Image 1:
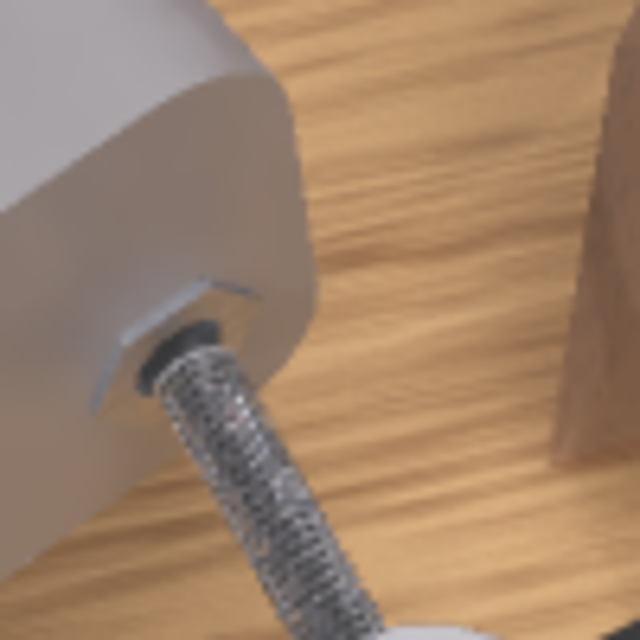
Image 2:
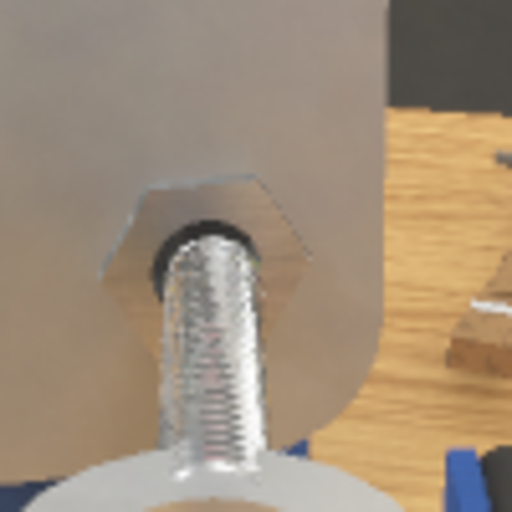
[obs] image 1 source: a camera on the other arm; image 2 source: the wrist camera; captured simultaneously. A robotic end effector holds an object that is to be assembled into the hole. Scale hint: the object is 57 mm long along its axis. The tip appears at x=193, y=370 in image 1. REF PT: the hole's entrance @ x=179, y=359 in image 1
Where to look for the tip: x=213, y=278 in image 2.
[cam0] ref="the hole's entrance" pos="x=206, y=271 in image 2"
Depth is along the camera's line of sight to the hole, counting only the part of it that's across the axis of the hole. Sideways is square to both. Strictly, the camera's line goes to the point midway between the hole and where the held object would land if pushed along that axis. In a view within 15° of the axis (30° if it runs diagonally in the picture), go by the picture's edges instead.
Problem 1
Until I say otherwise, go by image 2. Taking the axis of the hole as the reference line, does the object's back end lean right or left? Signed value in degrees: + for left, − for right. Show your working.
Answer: Tip at x=213, y=278
30 mm back along its center line: x=213, y=486
If it were straight, that would be at x=292, y=461
The difference has a component of 82.3 px left
At about 14.83 px/mm, that's 82.3 / 14.83 = 5.5 mm
Its back end leans asin(5.5 / 30) = 11° that way, so its tip points right
Final answer: 11
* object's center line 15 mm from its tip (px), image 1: x=274, y=516
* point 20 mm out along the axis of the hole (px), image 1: x=321, y=526
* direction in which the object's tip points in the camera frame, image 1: [-0.48, -0.85, 0.20]
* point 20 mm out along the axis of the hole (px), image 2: x=254, y=383
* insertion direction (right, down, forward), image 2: [-0.18, -0.41, 0.90]
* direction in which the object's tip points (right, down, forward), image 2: [0.00, -0.47, 0.89]
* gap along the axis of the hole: 1.7 mm
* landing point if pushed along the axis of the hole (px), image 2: x=209, y=270
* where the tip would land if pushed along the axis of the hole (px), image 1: x=181, y=357
